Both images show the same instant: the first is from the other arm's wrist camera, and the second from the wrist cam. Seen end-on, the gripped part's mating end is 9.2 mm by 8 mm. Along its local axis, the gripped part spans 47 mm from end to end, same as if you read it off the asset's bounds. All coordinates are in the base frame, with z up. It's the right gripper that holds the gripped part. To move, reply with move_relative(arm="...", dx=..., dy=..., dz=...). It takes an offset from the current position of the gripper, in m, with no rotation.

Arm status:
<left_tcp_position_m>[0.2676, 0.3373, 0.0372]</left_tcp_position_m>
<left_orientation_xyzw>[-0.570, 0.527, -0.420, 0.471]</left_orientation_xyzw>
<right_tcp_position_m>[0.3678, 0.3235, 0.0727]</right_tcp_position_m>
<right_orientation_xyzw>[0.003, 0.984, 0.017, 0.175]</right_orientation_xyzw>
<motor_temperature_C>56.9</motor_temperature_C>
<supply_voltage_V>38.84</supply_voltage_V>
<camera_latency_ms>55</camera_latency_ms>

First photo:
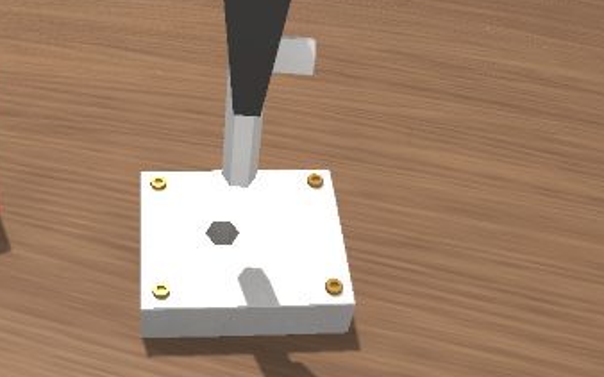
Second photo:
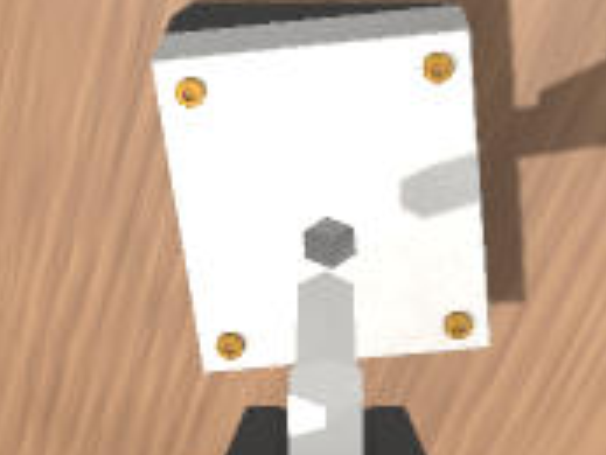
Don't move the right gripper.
move_relative(arm="right", dx=0.0000, dy=0.0000, dz=0.0000)
